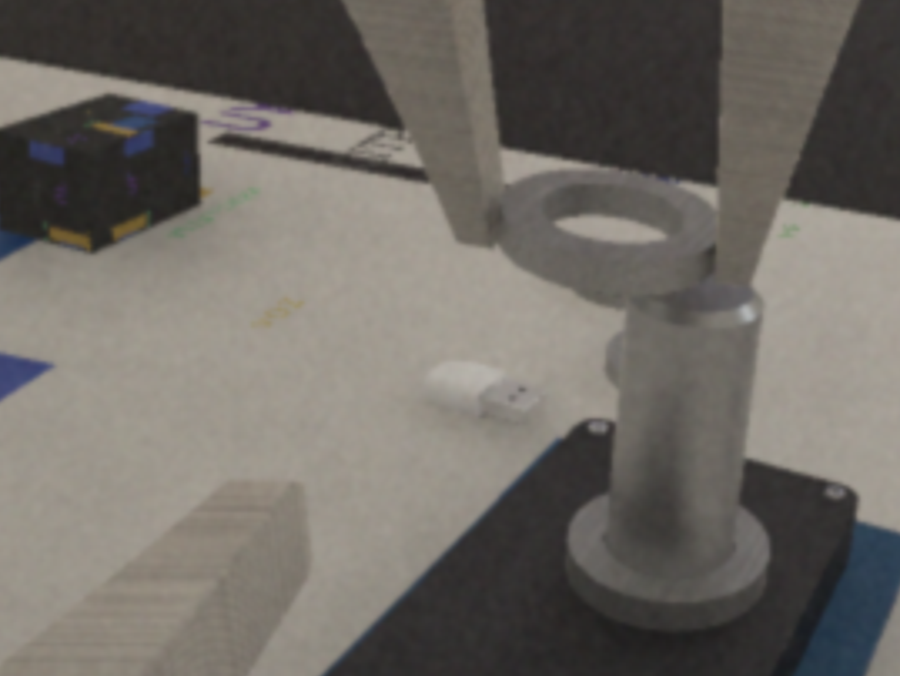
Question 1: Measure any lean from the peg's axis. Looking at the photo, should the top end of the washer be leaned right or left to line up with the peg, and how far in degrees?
Left, 2°
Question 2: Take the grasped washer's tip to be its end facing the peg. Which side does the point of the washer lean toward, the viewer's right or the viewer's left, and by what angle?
The viewer's left, 2°
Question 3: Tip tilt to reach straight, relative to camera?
2° toward the camera.
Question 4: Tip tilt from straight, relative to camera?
2° away from the camera.
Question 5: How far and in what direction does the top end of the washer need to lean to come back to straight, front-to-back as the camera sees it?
2° away from the camera
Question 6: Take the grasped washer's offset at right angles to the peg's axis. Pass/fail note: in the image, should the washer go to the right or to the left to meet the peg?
To the right
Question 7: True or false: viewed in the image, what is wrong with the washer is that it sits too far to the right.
False
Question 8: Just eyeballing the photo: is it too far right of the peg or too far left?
It's too far left.
